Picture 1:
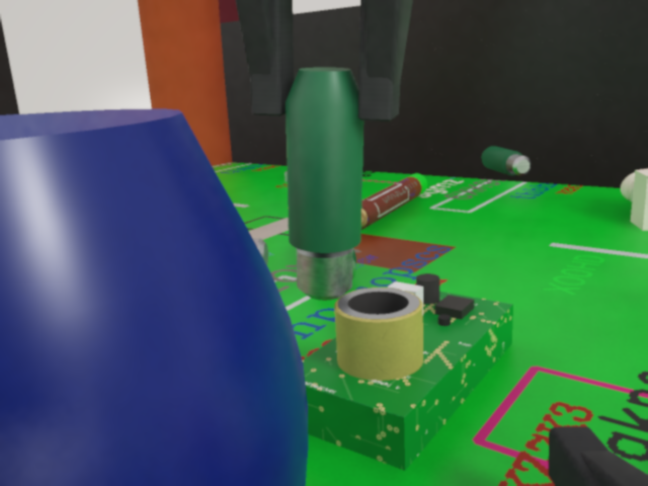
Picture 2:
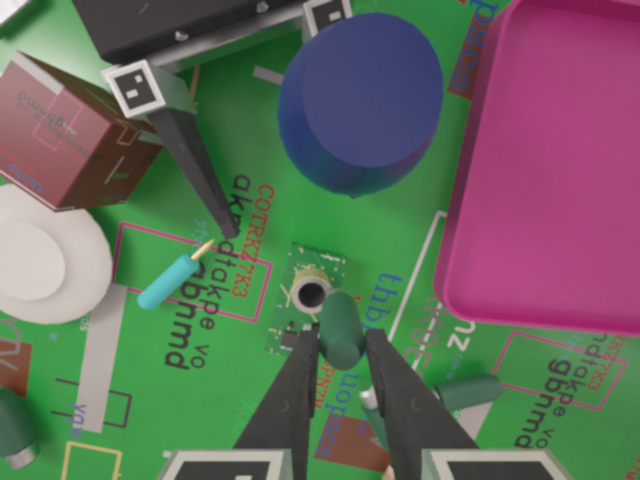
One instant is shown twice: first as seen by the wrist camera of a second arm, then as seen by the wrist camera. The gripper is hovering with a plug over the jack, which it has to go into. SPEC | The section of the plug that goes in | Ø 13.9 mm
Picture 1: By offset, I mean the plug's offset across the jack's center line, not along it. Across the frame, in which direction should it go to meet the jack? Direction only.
right
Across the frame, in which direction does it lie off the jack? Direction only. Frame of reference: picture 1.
left
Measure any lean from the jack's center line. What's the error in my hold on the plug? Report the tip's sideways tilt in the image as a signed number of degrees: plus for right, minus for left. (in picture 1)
-3°
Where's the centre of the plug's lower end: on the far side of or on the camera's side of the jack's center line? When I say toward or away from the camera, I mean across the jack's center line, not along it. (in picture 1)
Far side
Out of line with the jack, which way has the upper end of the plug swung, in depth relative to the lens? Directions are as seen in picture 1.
Toward the lens
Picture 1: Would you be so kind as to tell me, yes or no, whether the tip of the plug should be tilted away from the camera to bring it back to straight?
No
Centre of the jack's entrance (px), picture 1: x=378, y=302
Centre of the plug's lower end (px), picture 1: x=324, y=291
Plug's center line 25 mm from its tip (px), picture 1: x=324, y=196
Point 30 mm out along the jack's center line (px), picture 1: x=374, y=179
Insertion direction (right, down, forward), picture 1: [0.06, 0.96, 0.28]
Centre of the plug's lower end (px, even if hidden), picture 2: x=338, y=298
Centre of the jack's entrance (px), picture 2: x=311, y=295
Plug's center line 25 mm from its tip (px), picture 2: x=340, y=319
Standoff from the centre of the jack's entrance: 1 mm
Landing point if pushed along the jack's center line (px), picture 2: x=338, y=298
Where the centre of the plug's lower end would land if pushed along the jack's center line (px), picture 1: x=324, y=295
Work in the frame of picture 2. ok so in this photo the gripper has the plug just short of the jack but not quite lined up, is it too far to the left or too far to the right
too far to the right
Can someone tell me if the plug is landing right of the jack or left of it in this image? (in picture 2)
It's landing right of it.
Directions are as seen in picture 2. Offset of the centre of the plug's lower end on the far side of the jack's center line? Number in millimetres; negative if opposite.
+4
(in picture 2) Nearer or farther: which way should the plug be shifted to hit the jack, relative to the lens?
Nearer
